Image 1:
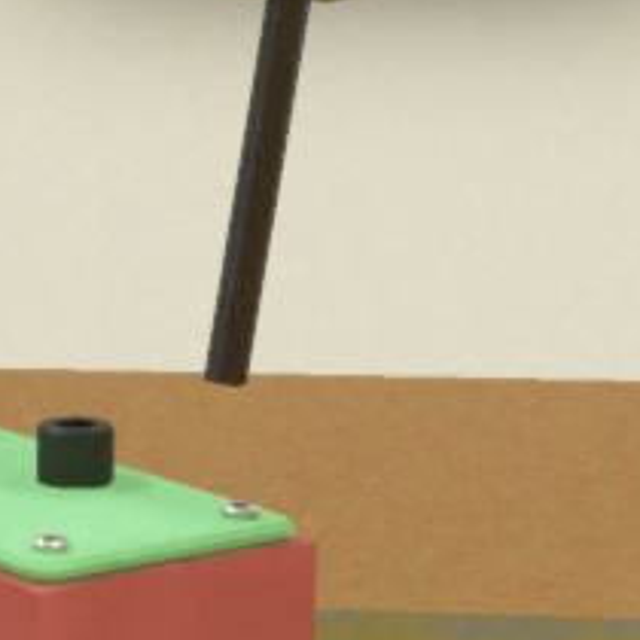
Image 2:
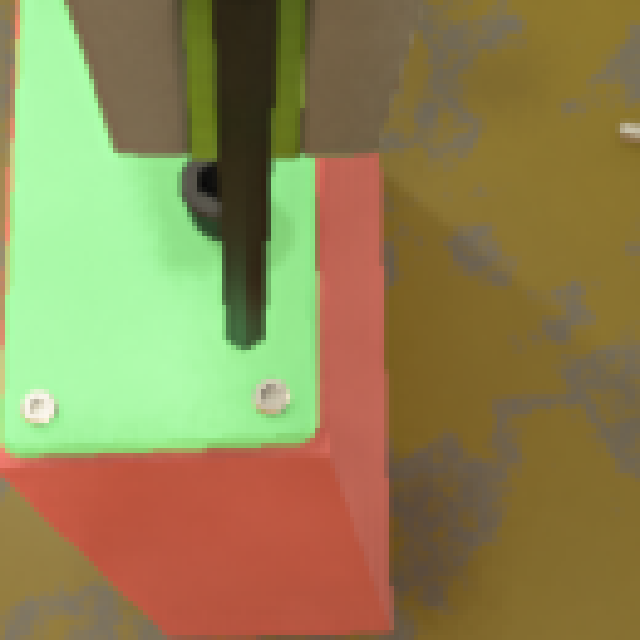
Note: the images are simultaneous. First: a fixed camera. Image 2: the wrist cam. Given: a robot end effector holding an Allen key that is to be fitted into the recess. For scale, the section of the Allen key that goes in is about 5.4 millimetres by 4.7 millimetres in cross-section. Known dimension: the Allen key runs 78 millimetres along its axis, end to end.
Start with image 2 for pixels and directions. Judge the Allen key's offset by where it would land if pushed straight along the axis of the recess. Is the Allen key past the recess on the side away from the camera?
No
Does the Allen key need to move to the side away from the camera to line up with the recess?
Yes
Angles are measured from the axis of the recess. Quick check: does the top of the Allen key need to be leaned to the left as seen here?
Yes.
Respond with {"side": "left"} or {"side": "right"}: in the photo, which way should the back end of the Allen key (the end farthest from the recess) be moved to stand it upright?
{"side": "left"}
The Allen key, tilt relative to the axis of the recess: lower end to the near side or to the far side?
Far side
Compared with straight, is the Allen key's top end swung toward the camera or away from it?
The top end is swung toward the camera.
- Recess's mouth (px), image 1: [75, 423]
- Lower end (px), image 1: [224, 383]
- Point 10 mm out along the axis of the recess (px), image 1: [76, 347]
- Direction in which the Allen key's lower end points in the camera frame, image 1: [-0.14, 0.98, 0.12]
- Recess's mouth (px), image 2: [218, 179]
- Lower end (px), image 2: [244, 329]
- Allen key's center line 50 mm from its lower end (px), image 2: [244, 123]
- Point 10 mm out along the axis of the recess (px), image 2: [203, 140]
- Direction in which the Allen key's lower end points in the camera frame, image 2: [0.00, 0.25, 0.97]
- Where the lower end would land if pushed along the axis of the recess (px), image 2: [256, 357]
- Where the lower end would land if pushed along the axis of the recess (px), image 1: [223, 453]
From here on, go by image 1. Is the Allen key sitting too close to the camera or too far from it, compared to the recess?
Too close
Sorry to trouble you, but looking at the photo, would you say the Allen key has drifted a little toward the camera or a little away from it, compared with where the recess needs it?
toward
